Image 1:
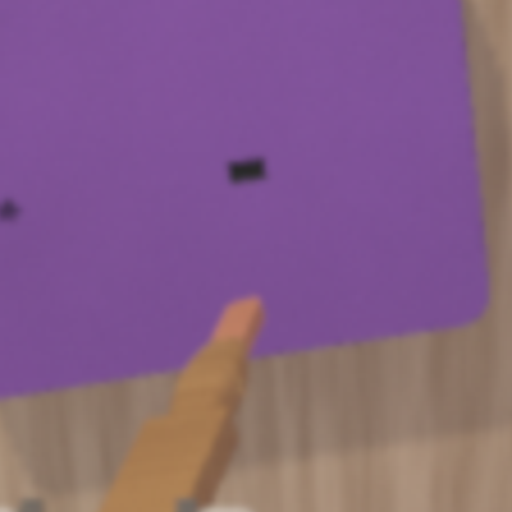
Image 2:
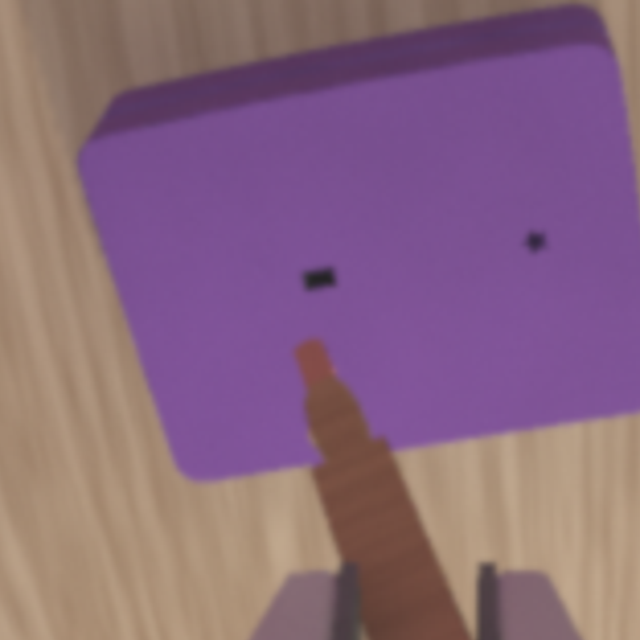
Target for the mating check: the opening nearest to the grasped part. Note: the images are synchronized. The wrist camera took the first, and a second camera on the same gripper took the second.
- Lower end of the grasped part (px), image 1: (250, 302)
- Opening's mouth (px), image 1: (247, 171)
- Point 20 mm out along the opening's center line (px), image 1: (256, 249)
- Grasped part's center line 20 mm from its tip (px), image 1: (207, 396)
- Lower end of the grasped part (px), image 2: (307, 343)
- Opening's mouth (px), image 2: (319, 279)
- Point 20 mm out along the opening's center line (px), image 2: (306, 349)
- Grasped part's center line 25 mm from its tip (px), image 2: (350, 458)
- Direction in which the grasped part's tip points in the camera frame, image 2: [-0.26, -0.61, 0.75]
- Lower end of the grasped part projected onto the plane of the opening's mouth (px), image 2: (323, 254)
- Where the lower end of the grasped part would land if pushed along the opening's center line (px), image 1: (240, 198)

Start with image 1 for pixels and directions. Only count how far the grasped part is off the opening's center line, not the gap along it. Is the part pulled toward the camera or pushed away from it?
pushed

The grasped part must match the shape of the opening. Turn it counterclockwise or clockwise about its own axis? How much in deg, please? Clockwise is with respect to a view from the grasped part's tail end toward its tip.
Hard to tell from this view: probably between 35.0 deg clockwise and 3.0 deg counterclockwise. A closer look or another angle would help.

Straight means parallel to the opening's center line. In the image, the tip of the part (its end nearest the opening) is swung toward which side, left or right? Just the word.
right

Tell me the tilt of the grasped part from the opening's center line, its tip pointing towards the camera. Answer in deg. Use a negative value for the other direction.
-3.6

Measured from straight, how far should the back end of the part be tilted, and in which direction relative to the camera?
3.6°, away from the camera
